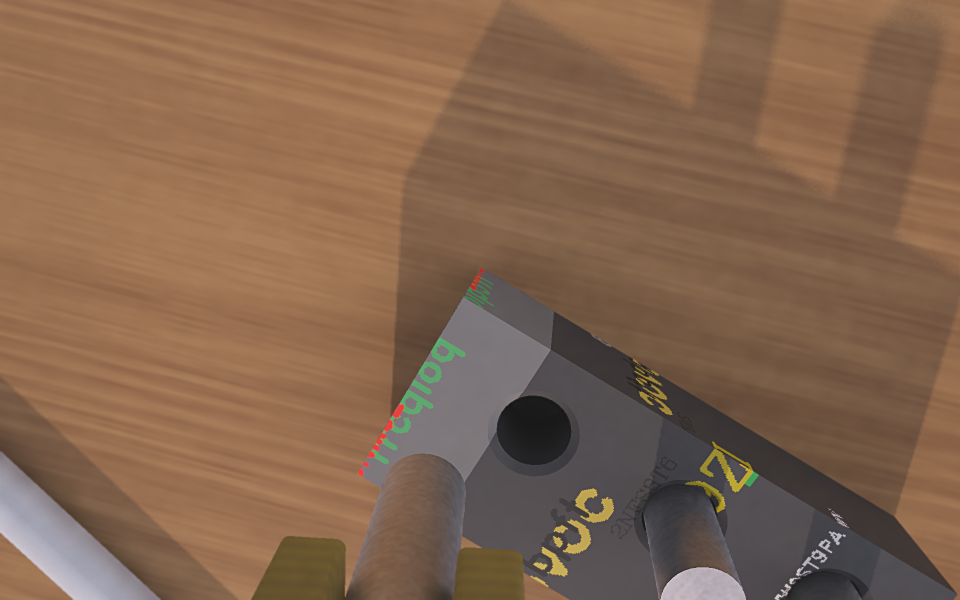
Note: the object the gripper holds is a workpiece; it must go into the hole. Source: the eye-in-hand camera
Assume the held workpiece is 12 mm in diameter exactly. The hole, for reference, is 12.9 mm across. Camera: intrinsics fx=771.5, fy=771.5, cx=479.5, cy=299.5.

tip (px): (423, 492)
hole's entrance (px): (533, 433)
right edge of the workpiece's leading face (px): (464, 501)
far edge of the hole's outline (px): (524, 467)
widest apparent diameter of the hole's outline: 76 px
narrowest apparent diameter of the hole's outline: 70 px
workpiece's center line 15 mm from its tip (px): (411, 550)
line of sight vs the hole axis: 23.3 degrees
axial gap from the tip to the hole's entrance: 24.8 mm
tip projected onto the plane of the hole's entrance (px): (450, 424)
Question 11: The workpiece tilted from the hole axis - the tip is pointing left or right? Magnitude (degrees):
4.8 degrees left
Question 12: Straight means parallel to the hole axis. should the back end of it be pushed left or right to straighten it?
left
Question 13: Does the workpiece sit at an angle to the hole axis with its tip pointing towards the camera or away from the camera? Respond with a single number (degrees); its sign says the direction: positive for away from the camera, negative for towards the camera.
1.1
